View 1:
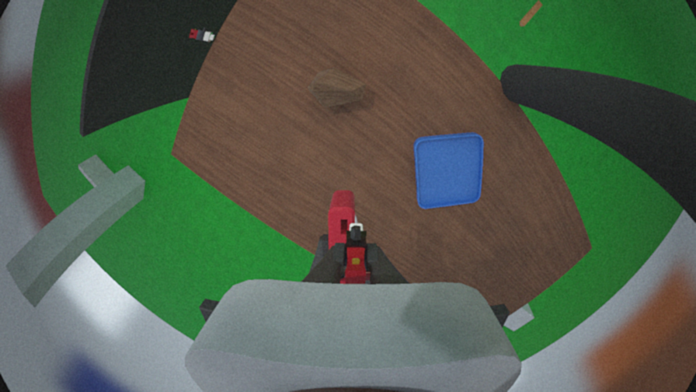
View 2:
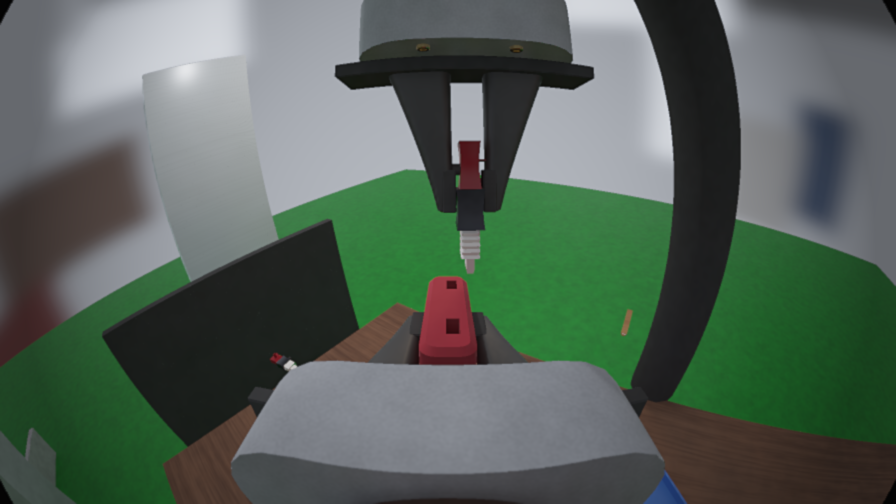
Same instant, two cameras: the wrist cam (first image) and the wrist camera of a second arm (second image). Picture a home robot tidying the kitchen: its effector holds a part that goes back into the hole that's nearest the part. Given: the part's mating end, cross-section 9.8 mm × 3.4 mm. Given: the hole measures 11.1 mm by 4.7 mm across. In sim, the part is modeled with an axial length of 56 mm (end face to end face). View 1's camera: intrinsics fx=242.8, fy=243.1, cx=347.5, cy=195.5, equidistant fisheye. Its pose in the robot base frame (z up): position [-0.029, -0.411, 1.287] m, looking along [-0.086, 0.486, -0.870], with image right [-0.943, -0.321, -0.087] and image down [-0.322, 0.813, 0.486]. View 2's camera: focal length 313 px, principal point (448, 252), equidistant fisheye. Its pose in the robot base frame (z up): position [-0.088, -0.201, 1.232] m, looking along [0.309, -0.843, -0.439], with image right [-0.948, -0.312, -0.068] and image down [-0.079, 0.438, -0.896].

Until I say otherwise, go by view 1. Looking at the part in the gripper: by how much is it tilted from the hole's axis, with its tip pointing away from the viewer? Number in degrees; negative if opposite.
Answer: -0.6
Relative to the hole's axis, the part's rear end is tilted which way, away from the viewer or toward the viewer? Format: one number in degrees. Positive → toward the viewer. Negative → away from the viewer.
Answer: -0.6
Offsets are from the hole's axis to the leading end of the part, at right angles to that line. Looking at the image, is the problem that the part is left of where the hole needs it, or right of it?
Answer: It's right of it.
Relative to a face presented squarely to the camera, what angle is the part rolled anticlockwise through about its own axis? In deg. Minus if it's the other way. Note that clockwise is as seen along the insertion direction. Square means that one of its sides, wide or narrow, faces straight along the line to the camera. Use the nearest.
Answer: -0.5
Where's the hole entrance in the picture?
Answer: (343, 227)
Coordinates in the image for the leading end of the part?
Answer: (356, 230)
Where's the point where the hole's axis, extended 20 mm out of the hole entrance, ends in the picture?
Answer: (342, 241)
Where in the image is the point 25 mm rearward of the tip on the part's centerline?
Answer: (355, 250)
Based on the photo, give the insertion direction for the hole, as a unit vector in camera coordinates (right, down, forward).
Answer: [0.02, -0.30, 0.95]
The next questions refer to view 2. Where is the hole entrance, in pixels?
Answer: (451, 284)
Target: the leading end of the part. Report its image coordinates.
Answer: (469, 270)
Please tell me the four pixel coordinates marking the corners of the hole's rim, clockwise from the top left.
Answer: (446, 280), (456, 280), (457, 289), (446, 289)
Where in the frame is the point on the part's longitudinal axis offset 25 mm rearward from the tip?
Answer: (469, 215)
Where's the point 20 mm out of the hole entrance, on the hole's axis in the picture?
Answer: (451, 241)
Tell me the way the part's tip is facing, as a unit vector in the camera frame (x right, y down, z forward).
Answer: [0.02, 0.97, 0.26]
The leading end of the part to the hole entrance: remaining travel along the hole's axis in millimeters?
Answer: 6 mm
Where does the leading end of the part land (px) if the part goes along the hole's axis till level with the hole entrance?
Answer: (469, 284)
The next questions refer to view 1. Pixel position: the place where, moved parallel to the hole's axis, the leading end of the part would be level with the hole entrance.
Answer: (356, 226)
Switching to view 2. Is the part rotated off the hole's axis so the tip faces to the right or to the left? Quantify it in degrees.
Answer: 1.2° right
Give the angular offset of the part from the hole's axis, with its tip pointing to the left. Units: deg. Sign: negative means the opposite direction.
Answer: -1.2
